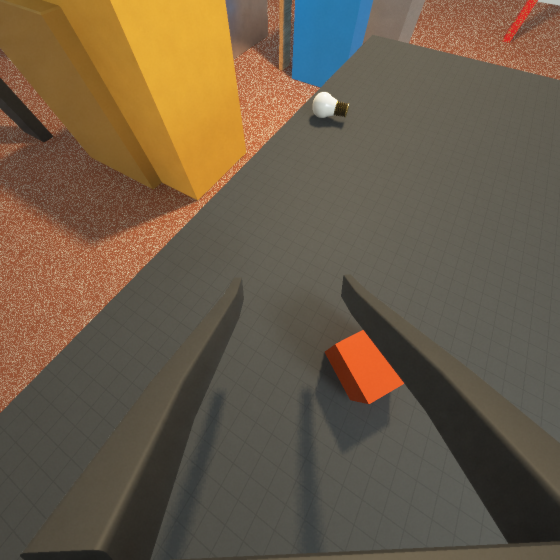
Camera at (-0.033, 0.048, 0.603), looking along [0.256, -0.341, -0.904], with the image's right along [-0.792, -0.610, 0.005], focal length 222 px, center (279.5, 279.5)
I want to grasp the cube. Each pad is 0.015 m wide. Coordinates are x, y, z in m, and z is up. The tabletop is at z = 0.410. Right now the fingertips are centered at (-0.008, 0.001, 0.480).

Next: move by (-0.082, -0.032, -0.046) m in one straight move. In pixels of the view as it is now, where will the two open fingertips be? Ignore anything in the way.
(362, 343) and (442, 340)

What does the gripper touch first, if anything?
The cube

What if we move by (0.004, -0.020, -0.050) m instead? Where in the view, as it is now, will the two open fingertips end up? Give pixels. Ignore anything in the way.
(263, 292) and (334, 290)

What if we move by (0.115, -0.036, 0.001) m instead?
(163, 172) and (240, 170)

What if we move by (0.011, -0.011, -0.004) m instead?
(242, 268) and (334, 266)

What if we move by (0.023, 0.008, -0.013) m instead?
(212, 285) and (301, 283)
